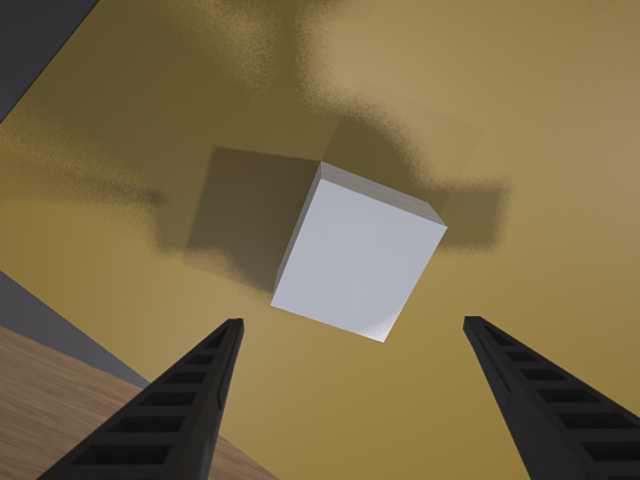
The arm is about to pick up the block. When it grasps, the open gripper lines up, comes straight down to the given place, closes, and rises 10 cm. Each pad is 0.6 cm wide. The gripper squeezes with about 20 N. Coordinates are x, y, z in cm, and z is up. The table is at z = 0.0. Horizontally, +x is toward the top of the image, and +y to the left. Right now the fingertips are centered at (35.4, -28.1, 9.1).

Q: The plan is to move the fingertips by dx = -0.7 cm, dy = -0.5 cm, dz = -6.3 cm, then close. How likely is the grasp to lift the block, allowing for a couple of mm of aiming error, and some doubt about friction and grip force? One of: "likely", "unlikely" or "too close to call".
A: likely

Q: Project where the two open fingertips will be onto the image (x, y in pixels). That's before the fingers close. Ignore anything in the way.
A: (277, 262) and (430, 260)

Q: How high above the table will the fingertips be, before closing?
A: 2.8 cm

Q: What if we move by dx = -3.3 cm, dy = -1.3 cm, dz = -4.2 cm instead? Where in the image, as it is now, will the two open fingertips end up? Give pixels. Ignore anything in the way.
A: (292, 330) and (452, 329)

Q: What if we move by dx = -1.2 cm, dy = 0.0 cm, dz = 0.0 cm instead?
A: (246, 353) and (458, 351)
